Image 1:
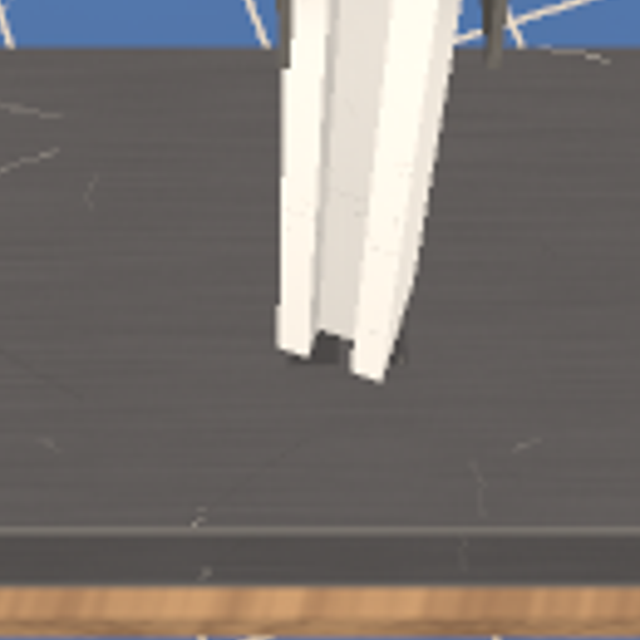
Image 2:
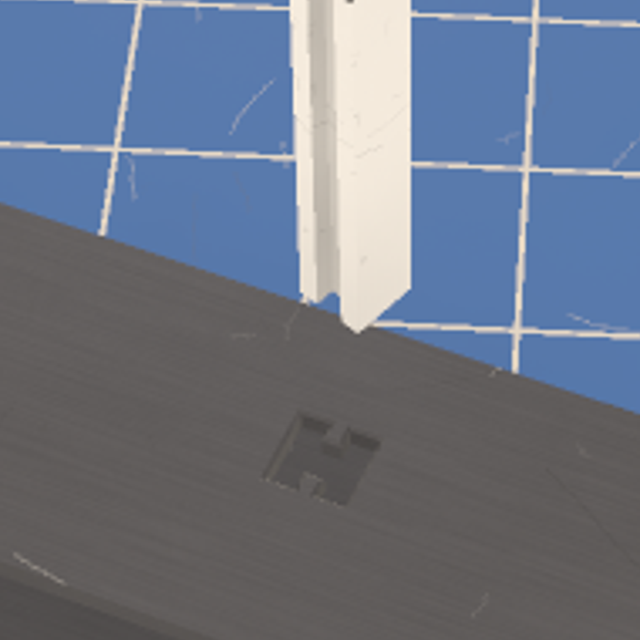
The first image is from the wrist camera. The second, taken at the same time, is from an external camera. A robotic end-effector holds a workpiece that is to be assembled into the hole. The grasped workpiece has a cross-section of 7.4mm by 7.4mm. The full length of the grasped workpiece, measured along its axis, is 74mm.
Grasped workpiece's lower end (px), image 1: (346,315)
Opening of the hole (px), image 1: (347,309)
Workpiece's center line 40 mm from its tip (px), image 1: (370,68)
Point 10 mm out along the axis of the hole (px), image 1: (351,264)
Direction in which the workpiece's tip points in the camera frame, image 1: [0.00, 0.50, 0.87]
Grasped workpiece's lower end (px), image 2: (356,289)
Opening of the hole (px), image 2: (323,458)
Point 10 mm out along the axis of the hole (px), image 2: (320,393)
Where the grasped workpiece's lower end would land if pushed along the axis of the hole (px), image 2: (358,409)
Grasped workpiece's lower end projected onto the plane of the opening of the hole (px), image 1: (338,394)

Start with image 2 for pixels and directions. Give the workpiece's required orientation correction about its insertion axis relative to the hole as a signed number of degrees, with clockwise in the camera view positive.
-19.3°

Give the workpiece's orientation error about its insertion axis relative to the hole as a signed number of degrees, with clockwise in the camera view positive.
19.3°

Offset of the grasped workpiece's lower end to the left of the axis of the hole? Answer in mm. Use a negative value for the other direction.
-4

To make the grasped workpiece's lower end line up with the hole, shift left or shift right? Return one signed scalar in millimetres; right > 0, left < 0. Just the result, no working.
-4

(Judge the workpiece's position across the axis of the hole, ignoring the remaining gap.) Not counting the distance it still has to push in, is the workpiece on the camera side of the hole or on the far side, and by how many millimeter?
On the far side, 6 mm.
